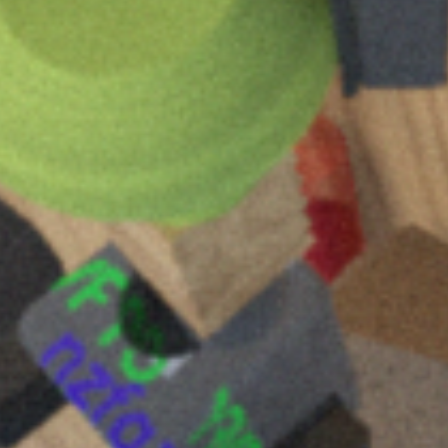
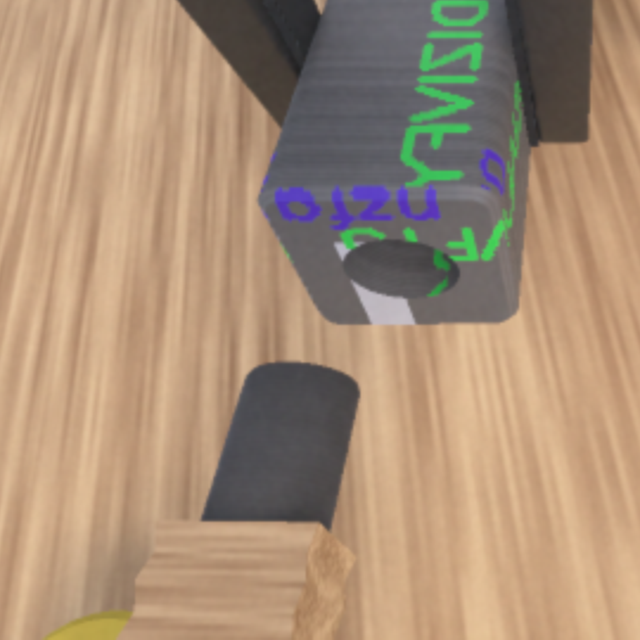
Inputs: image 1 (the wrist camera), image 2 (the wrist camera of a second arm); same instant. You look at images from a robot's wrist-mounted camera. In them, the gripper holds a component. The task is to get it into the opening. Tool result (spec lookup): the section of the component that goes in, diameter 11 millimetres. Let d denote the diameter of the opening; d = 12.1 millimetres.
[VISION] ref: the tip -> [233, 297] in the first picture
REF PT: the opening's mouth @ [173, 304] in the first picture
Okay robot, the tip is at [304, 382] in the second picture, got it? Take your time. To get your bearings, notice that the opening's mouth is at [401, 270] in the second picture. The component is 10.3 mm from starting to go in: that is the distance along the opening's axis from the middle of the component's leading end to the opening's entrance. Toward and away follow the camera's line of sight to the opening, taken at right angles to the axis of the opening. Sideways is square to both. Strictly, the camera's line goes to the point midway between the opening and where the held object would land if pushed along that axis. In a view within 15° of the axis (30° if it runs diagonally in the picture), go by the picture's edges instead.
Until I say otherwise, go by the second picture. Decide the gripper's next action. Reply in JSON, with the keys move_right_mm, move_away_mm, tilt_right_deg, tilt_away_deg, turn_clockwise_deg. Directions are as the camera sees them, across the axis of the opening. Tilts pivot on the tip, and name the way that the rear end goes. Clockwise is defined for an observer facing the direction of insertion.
{"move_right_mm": 7.0, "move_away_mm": -6.0, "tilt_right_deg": 1, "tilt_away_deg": -2, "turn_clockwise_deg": 0}
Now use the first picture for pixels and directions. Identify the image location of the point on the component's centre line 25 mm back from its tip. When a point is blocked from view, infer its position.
[194, 185]
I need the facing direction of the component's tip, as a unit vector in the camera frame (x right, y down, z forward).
[-0.01, 0.57, 0.82]
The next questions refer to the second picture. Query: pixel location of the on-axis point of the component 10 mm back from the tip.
[275, 492]
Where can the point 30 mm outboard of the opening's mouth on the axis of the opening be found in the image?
[337, 608]
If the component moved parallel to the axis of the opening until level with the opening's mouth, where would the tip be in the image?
[328, 287]
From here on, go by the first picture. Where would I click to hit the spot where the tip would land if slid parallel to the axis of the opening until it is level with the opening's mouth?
[250, 334]
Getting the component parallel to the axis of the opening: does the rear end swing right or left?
Left
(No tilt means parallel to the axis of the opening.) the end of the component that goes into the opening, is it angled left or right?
left
